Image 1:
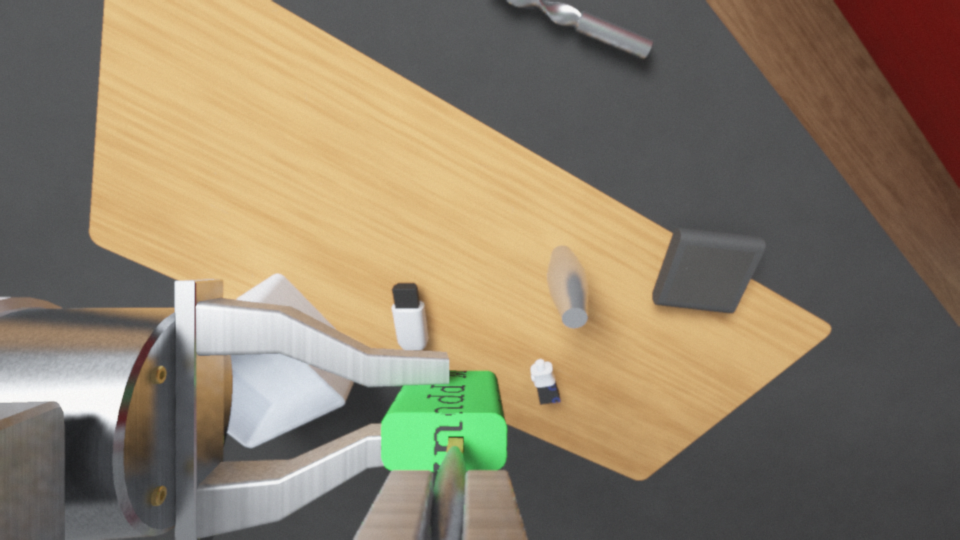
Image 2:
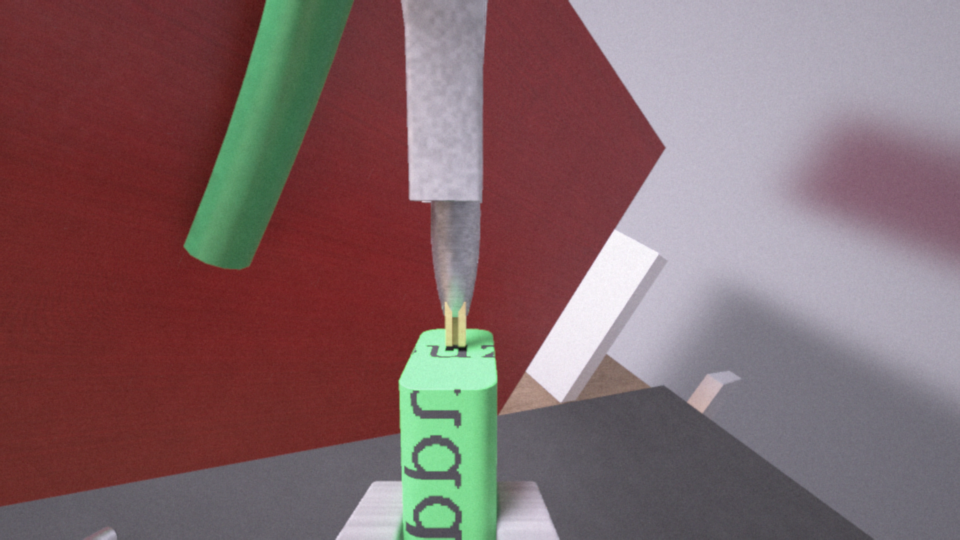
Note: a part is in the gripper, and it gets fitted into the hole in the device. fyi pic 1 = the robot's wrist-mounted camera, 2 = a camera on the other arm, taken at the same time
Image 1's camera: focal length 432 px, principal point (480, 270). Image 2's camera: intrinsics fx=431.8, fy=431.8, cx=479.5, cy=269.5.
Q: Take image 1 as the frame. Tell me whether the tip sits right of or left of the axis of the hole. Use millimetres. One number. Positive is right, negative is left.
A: 0.0

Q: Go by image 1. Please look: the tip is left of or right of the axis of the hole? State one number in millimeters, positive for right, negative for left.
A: 0.0

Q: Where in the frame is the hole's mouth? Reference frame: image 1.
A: (455, 443)

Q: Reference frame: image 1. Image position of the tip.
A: (455, 445)

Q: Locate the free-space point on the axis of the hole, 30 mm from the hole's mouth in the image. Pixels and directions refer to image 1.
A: (449, 505)

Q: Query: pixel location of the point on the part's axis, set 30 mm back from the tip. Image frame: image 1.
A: (448, 508)

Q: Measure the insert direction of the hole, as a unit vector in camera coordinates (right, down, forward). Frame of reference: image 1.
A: [-0.01, -0.02, 1.00]

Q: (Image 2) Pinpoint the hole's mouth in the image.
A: (456, 347)

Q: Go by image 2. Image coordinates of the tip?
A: (455, 343)

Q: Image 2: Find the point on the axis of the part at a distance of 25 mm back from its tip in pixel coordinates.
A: (455, 219)

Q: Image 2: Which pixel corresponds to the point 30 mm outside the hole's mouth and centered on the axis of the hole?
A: (455, 198)

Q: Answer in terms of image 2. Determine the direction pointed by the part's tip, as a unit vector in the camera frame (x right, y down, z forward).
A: [0.00, 0.99, 0.14]

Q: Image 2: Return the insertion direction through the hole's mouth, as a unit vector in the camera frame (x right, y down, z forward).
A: [0.00, 0.99, 0.14]

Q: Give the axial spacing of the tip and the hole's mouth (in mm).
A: 0.9 mm

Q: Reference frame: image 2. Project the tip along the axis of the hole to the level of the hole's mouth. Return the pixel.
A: (455, 347)

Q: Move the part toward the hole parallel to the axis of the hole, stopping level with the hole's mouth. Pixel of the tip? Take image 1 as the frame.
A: (456, 443)
